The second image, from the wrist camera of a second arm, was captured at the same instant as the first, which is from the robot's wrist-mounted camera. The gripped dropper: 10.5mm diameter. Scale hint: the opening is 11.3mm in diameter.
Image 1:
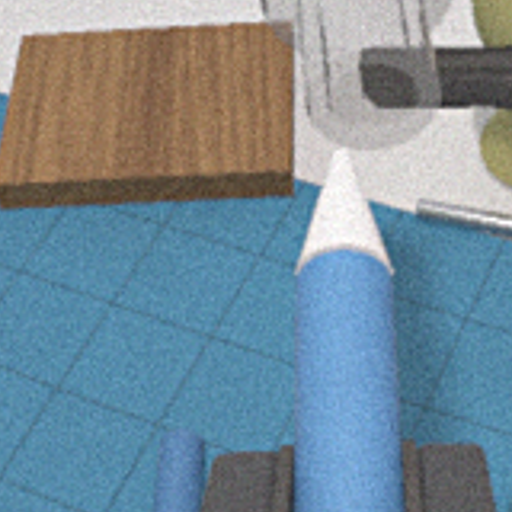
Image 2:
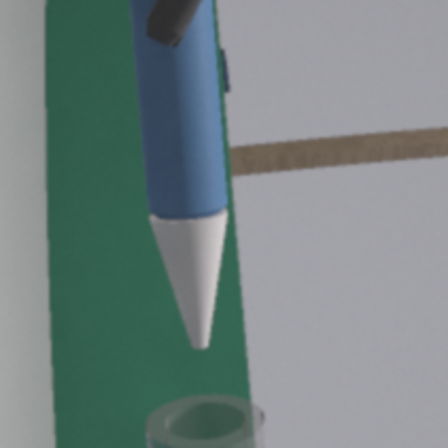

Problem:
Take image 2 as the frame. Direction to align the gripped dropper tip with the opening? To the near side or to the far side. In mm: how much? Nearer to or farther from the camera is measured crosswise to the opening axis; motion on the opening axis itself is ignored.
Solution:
4.7 mm to the near side

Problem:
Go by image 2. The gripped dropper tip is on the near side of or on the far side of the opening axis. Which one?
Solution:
Far side

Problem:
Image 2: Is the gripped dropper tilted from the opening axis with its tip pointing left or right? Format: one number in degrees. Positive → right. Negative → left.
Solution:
+1

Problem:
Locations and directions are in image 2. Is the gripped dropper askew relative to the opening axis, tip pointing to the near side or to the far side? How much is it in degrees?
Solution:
4° to the near side
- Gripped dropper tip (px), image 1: [341, 156]
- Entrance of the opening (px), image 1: [373, 100]
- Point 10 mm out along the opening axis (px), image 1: [381, 154]
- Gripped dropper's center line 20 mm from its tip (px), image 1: [344, 283]
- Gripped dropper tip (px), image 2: [200, 346]
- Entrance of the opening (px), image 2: [205, 420]
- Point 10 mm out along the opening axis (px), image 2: [199, 355]
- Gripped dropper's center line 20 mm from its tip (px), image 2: [187, 206]
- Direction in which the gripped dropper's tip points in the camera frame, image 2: [0.07, 0.94, 0.35]
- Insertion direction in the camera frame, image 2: [0.05, 0.91, 0.41]
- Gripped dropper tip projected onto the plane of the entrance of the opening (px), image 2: [204, 405]
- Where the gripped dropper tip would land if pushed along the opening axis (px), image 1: [335, 104]

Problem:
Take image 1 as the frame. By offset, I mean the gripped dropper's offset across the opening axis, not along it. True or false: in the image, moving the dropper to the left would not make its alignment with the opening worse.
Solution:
False

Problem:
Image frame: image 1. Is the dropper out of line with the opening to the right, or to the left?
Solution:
left

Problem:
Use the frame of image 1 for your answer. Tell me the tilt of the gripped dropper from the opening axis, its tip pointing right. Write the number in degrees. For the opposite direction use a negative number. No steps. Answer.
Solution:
+4

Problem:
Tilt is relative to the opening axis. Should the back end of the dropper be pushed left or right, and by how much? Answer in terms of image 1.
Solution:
Right, 4°
